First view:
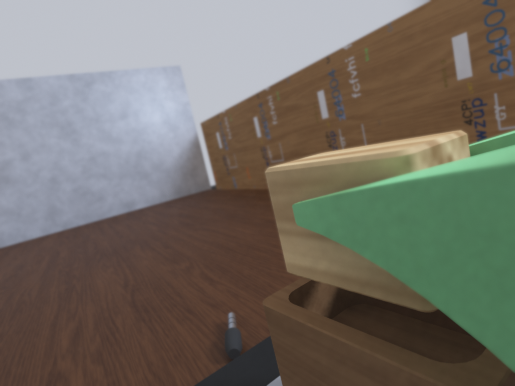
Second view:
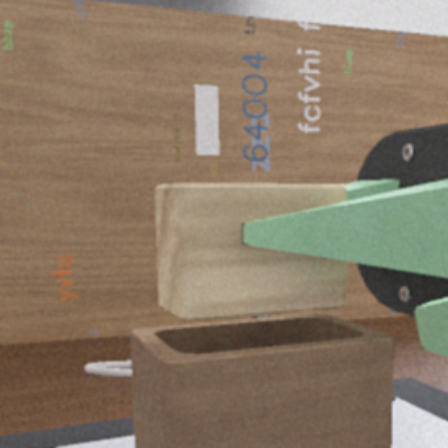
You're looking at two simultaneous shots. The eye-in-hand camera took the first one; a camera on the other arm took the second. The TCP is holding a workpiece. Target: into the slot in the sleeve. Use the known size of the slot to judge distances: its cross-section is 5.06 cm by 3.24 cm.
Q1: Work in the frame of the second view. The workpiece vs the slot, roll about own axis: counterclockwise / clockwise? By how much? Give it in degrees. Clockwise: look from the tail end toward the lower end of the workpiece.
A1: 0 degrees
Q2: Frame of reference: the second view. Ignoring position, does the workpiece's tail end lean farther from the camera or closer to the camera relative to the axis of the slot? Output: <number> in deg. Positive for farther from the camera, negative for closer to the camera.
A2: 0
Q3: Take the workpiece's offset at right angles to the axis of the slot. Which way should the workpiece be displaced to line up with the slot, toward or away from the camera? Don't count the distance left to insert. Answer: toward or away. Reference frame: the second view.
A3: away
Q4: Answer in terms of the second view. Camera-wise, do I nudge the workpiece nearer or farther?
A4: farther
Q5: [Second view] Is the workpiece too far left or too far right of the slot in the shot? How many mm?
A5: Left, 1.6 mm
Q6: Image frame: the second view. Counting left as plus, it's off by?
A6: 1.6 mm
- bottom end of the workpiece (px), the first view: [373, 270]
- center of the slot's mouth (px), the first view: [387, 295]
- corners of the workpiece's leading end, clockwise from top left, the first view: [288, 273], [340, 245], [483, 266], [432, 314]
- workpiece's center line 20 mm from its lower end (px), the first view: [359, 196]
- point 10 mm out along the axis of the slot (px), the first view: [380, 259]
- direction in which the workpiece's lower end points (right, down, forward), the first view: [0.22, 0.97, 0.13]
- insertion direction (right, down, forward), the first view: [0.22, 0.96, 0.14]
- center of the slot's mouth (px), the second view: [259, 333]
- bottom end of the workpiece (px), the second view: [252, 307]
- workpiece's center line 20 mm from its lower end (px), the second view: [251, 230]
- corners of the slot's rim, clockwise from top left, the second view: [149, 330], [317, 316], [373, 335], [181, 356]
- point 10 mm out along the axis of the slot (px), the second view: [258, 295]
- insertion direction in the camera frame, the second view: [0.00, 0.99, 0.15]
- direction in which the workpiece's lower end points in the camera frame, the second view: [0.00, 0.99, 0.15]
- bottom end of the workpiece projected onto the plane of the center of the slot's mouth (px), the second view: [253, 334]
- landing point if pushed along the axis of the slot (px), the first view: [378, 295]
